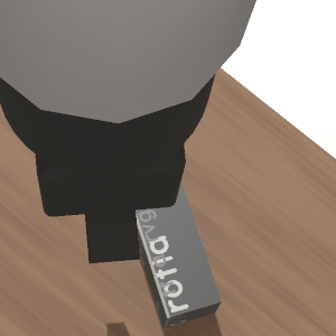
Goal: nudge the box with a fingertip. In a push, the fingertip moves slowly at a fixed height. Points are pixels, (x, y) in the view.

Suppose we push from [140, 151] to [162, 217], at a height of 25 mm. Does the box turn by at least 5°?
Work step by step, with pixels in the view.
In the view, it goes mostly down.
The center of mass is at [172, 256]. Projected to the push's height, it's at [173, 252].
The push's line passes through the center of mass.
Pushing down, through the center of mass, slides it with almost no turn.
Answer: No
